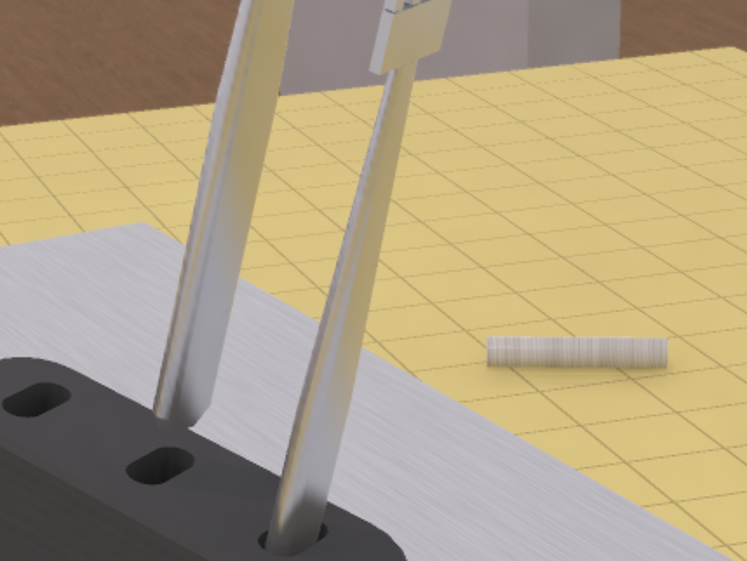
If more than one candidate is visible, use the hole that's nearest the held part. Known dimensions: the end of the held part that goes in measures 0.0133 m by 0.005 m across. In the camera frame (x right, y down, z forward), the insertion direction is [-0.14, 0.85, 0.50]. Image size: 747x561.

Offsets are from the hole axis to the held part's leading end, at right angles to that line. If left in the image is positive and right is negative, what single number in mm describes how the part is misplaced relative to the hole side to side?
-2 mm
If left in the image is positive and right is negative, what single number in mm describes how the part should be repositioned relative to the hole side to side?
+2 mm
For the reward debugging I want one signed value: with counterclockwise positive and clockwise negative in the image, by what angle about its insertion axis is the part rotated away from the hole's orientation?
-8°
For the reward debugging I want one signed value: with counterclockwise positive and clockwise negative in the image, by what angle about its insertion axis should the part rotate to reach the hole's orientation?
8°
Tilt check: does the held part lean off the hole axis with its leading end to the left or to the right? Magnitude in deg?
1° left
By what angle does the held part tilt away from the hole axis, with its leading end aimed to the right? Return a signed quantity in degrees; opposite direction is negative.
-1
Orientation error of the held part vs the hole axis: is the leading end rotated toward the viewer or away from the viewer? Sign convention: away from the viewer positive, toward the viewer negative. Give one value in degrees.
0
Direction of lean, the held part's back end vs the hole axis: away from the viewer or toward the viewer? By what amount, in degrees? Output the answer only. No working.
0°
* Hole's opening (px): [160, 465]
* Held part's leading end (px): [177, 426]
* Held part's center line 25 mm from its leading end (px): [203, 303]
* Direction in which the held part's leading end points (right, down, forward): [-0.15, 0.85, 0.50]
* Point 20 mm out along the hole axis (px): [179, 370]
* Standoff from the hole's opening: 0.009 m
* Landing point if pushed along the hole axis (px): [168, 469]
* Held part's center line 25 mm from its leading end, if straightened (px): [202, 303]
